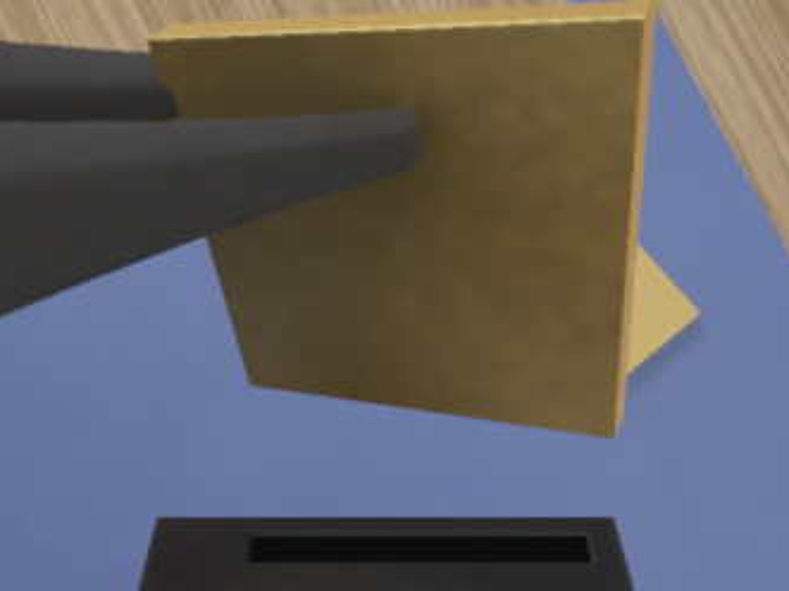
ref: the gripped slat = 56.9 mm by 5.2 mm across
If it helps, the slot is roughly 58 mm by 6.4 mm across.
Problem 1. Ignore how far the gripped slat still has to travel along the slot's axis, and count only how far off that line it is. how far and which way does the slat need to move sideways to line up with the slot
0.7 mm right
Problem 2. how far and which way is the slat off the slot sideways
0.7 mm left
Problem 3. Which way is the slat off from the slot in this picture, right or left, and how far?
Left, 0.7 mm
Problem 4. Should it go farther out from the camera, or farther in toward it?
Farther in toward the camera, 1.3 mm.
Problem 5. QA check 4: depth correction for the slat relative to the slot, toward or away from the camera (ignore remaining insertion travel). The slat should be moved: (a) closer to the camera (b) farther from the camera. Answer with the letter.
a
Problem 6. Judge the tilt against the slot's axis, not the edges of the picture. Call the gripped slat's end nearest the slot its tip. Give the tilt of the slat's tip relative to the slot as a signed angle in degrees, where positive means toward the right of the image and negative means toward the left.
+8°
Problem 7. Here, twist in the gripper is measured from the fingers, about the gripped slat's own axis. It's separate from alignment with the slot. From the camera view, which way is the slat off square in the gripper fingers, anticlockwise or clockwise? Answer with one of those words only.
clockwise
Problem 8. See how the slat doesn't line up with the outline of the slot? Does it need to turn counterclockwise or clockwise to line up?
counterclockwise
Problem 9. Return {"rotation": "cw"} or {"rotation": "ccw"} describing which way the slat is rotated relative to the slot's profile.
{"rotation": "cw"}
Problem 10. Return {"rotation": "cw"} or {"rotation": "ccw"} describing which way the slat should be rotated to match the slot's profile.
{"rotation": "ccw"}
